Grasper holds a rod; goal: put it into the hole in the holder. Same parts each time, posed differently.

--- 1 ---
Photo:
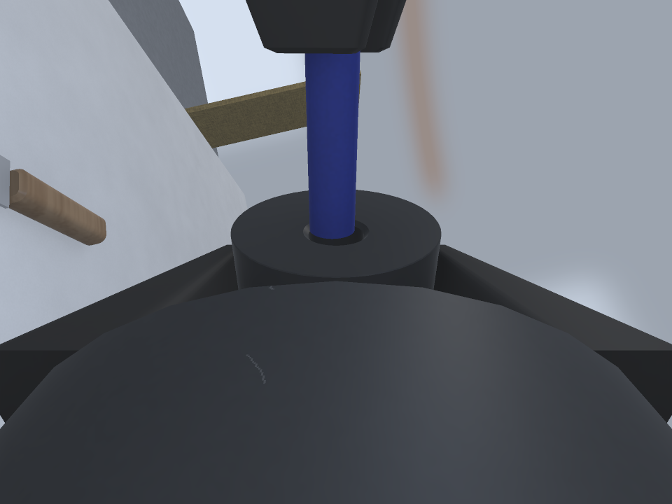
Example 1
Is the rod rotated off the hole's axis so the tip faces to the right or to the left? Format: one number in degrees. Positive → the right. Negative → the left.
0
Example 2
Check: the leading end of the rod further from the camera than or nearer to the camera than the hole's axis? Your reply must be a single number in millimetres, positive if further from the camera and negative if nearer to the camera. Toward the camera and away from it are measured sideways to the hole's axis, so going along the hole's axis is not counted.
0
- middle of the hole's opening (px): (336, 230)
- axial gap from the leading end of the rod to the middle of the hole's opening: 0 mm

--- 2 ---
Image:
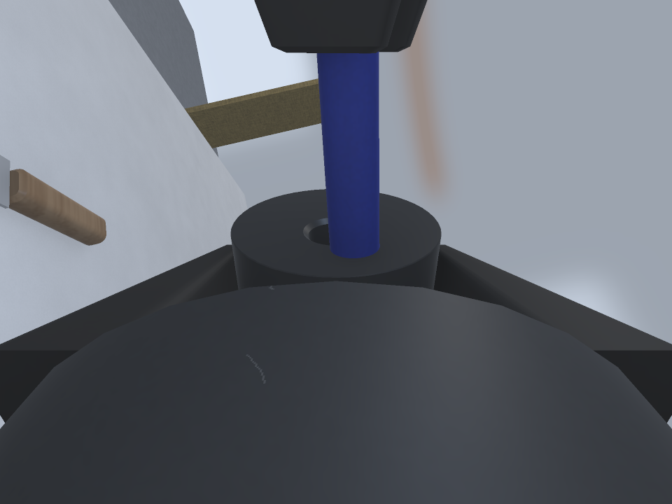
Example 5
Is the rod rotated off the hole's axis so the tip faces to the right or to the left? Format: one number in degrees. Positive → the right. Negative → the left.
3
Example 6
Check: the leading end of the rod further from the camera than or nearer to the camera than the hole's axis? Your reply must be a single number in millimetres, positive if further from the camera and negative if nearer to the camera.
-8
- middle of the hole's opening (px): (336, 230)
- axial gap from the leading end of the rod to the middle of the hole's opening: 0 mm

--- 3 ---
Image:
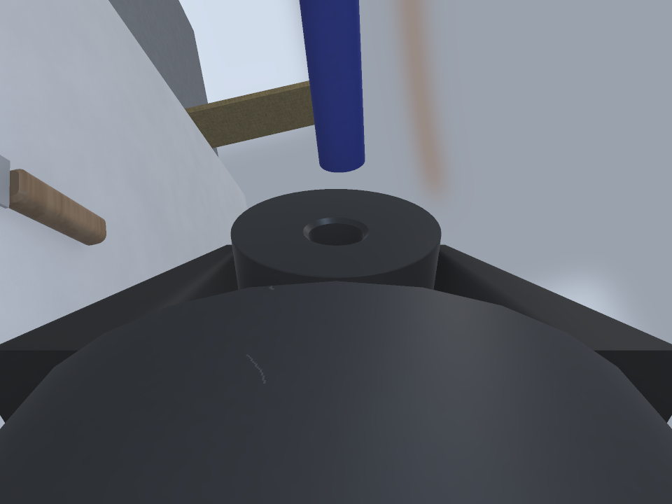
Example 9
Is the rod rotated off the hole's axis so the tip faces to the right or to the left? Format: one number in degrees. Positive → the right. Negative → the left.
5
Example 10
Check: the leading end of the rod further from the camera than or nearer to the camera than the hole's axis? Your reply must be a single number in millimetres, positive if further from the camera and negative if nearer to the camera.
5
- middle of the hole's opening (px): (336, 230)
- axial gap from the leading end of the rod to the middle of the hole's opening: 13 mm

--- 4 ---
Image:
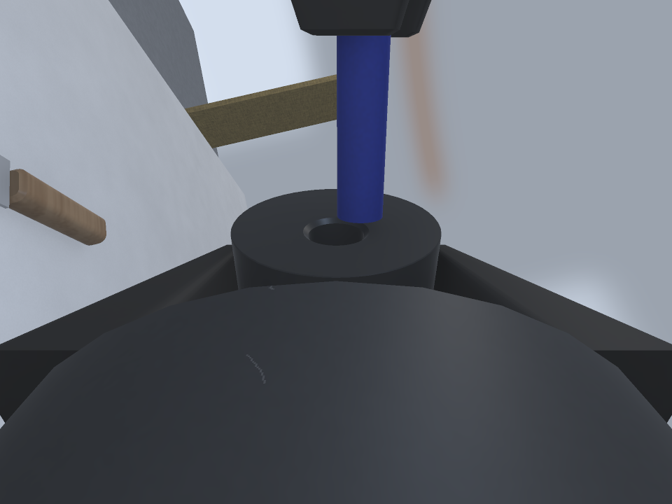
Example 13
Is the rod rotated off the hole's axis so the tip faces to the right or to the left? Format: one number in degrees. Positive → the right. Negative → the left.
0
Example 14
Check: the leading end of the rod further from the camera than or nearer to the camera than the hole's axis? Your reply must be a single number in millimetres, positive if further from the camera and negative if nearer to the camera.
1
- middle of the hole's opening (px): (336, 230)
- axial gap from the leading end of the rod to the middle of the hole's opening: 3 mm

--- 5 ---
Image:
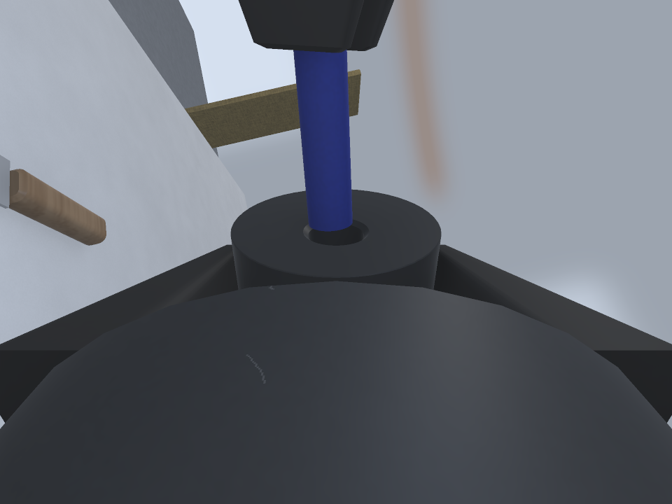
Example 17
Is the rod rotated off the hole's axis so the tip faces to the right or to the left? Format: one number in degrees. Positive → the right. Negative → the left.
3
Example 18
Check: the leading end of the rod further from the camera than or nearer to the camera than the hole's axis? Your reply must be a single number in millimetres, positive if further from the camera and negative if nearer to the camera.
2
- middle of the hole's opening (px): (336, 230)
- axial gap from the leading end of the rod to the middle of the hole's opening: 1 mm

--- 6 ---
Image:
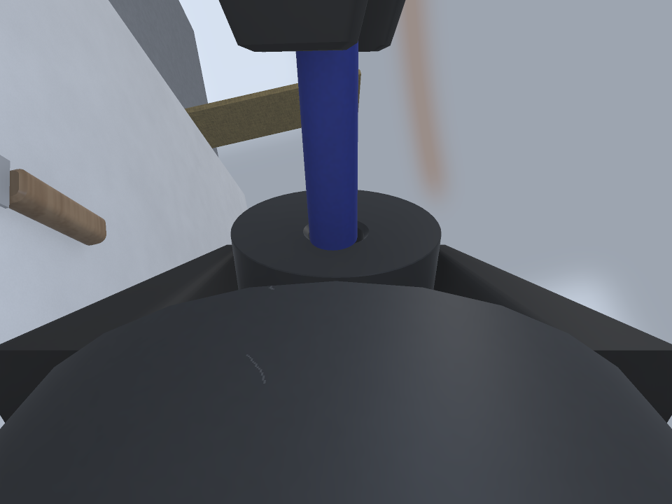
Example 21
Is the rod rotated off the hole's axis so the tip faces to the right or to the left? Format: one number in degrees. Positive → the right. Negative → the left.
1
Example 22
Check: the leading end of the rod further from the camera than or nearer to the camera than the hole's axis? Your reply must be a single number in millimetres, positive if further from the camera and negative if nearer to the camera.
-4
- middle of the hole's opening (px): (336, 230)
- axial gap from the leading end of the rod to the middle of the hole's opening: 1 mm
